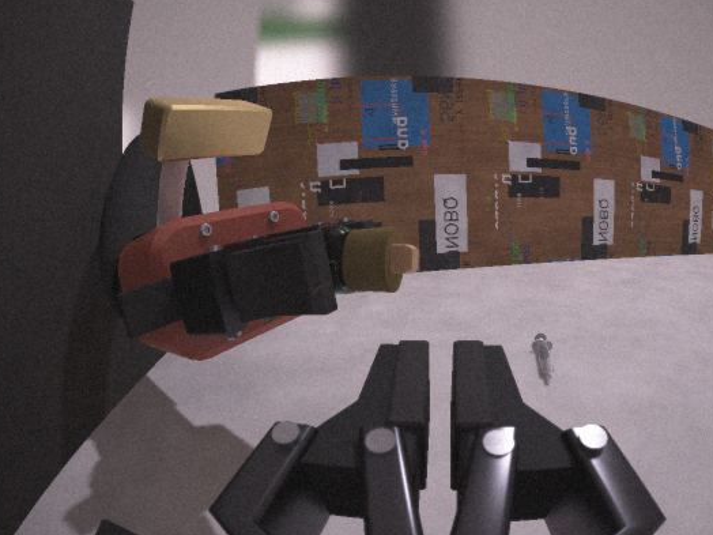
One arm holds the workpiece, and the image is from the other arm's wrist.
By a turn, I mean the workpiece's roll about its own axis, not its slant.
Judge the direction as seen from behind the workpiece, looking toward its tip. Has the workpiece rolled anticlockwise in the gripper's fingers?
Yes
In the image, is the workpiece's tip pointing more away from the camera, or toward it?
Toward
